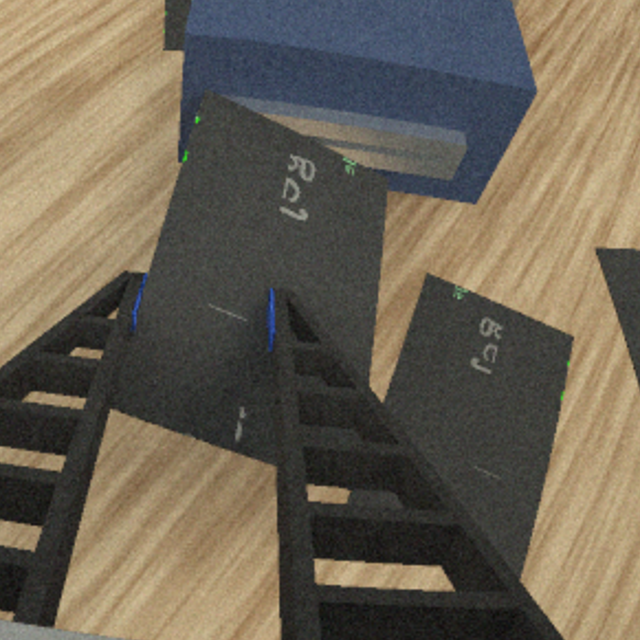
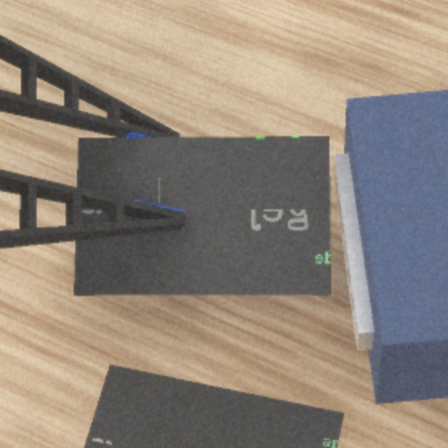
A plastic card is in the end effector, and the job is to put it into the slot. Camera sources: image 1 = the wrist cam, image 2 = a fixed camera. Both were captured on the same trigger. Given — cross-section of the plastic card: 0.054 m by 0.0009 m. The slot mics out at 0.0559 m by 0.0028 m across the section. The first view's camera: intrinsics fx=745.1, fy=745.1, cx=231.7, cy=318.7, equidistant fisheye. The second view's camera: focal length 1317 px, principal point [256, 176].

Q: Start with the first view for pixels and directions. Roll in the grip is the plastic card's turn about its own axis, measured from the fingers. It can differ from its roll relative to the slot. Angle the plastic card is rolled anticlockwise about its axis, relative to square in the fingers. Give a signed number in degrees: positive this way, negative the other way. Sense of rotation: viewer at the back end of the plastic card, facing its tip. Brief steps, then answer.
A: Across its tip, its midline runs from [210, 91] to [383, 176]
Square in the fingers, that would run from [202, 114] to [397, 156]
So it's rolled about 20° clockwise
Final answer: -20

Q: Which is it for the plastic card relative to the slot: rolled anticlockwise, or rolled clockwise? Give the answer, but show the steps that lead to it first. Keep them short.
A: Across its tip, its midline runs from [210, 91] to [383, 176]
Matched to the slot, that would run from [202, 114] to [397, 156]
So it's rolled about 20° clockwise
Final answer: Clockwise

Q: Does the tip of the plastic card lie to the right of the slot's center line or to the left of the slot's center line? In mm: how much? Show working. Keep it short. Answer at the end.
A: Tip at [300, 134], slot at [338, 143]
Gap along the axis ≈ 3.8 mm
Pushed straight in, it lands at [301, 124]
Its miss has a component of 38.2 px to the left
Scale that way ≈ 3.82 px/mm
Offset = 38.2 / 3.82 = 10.0 mm
Final answer: Left, 10.0 mm

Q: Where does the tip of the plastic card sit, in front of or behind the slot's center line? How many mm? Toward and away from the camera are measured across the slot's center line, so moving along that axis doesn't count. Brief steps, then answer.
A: The first view: tip at [300, 134], slot at [338, 143]
The second view: tip at [330, 214], slot at [345, 249]
Let g be the gap along the axis, d the offset away from the first view's camera, and s the offset to the right in the first view
s ≈ -10.0 mm
In the first view it looks -2.3 mm out along the axis: 0.72 g + 0.69 d + 0.02 s = -2.3
In the second view it looks 3.9 mm out along the axis: 1.0 g + 0.06 d - 0.05 s = 3.9
Solving: g = 3.8 mm, d = -7.0 mm
Final answer: In front, 7.0 mm

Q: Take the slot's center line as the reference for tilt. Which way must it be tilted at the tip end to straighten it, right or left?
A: left

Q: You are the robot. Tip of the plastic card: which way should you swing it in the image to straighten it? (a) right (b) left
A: b

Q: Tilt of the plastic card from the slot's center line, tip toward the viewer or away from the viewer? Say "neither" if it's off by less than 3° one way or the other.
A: neither
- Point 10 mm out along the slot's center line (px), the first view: [338, 171]
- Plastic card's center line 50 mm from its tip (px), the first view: [269, 298]
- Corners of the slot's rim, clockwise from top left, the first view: [234, 125], [440, 156], [437, 163], [233, 133]
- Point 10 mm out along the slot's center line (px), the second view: [315, 252]
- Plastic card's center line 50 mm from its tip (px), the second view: [182, 215]
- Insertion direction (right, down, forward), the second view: [1.00, -0.09, 0.02]
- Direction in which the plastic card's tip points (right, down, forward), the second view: [1.00, -0.01, -0.04]
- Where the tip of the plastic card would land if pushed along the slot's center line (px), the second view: [341, 213]
